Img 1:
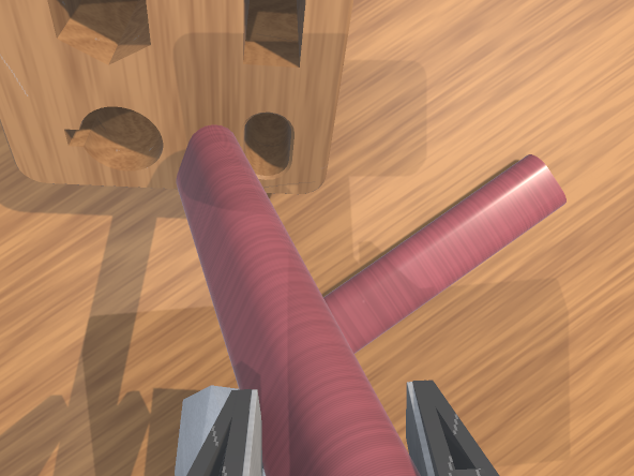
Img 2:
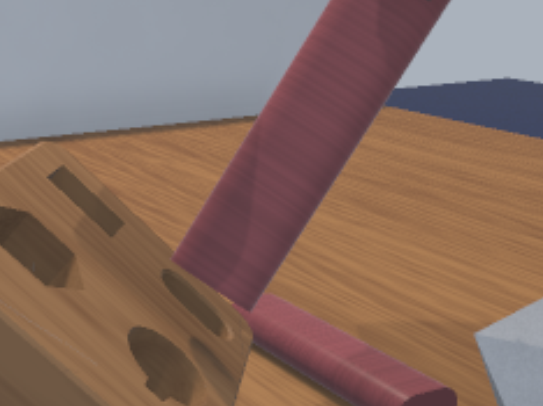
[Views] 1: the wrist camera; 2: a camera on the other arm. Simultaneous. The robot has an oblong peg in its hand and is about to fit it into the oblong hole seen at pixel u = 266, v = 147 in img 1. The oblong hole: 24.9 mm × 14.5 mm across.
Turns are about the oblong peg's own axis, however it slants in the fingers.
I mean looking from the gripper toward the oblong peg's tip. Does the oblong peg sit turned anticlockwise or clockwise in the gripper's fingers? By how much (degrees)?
Clockwise, 29°
